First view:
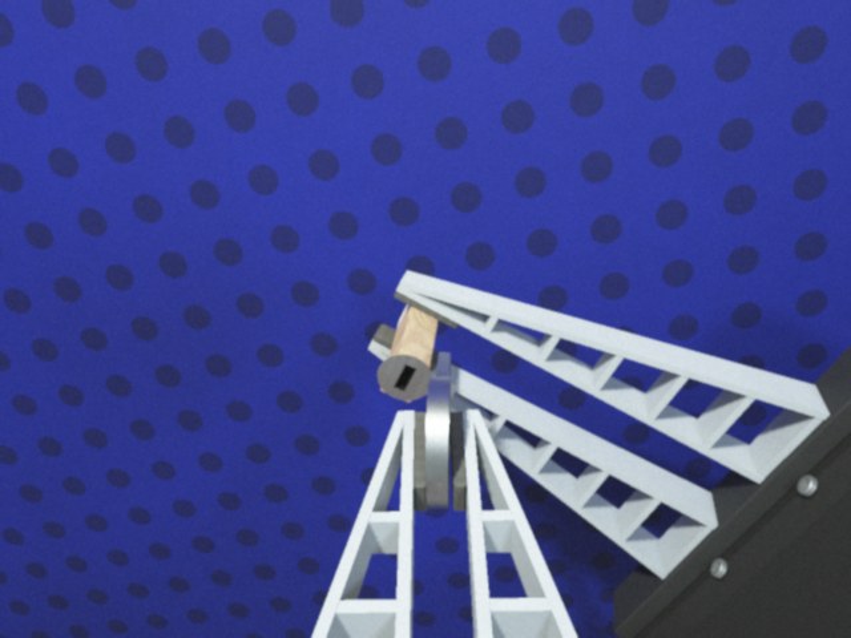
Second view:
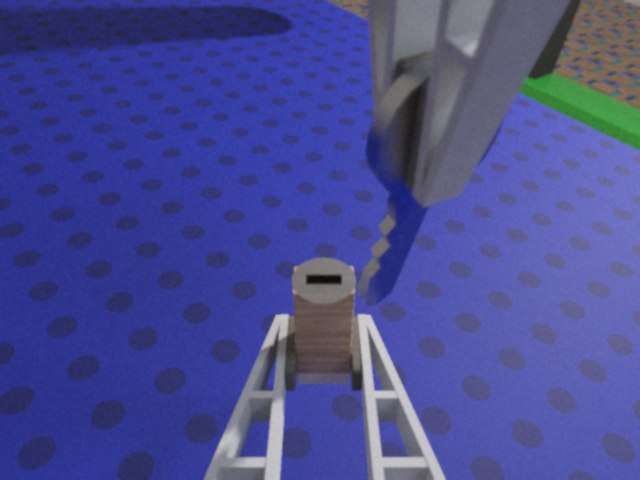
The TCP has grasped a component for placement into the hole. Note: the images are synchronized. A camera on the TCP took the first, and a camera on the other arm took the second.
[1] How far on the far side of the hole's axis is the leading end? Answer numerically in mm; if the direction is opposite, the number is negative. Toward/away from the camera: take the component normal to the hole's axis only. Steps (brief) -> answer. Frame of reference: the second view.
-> The second view: leading end at [368, 301], hole at [323, 279]
The first view: leading end at [444, 362], hole at [405, 377]
Let g be the gap along the axis, d the offset away from the second view's camera, and s the offset to the right in the second view
s ≈ 9.1 mm
In the second view it looks -4.1 mm out along the axis: 0.7 g + 0.71 d - 0.04 s = -4.1
In the first view it looks 8.1 mm across the axis (right is positive): -0.96 d + 0.29 s = 8.1
Solving: g = 0.4 mm, d = -5.7 mm
Final answer: -5.7
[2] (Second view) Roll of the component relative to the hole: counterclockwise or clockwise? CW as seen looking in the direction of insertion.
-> counterclockwise
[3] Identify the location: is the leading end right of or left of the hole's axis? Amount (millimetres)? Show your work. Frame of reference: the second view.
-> Leading end at [368, 301], hole at [323, 279]
Gap along the axis ≈ 0.5 mm
Pushed straight in, it lands at [368, 302]
Its miss has a component of 45.9 px right
Scale that way ≈ 5.01 px/mm
Offset = 45.9 / 5.01 = 9.2 mm
Final answer: 9.2 mm right
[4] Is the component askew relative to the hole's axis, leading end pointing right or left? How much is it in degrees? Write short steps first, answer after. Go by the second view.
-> Leading end at [368, 301]
20 mm back along its center line: [401, 220]
If it were straight, that would be at [376, 220]
The difference has a component of 25.8 px right
At about 5.92 px/mm, that's 25.8 / 5.92 = 4.4 mm
Its rear end leans asin(4.4 / 20) = 13° that way, so its leading end points left
Final answer: 13 degrees left
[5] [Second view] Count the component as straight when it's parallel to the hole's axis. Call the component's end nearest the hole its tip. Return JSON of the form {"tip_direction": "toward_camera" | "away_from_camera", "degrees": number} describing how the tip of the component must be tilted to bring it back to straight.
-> {"tip_direction": "away_from_camera", "degrees": 3}
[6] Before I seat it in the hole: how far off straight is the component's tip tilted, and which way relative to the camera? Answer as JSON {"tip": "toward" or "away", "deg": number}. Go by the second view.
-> {"tip": "toward", "deg": 3}
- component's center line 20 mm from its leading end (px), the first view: [442, 399]
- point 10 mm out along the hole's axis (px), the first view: [399, 404]
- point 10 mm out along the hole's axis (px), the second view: [324, 242]
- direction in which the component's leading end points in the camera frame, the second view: [-0.22, 0.76, 0.61]
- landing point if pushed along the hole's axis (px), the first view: [445, 361]
